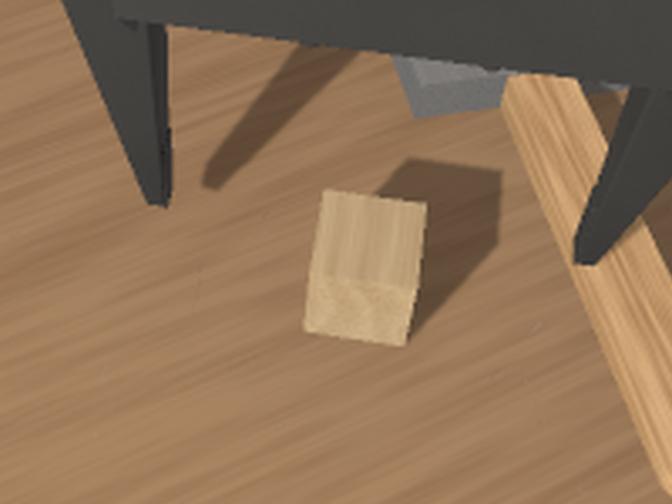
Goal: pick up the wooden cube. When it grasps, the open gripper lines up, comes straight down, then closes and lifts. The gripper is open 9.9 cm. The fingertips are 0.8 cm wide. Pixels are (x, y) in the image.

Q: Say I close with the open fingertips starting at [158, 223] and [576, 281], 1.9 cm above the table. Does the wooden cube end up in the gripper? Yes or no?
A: Yes
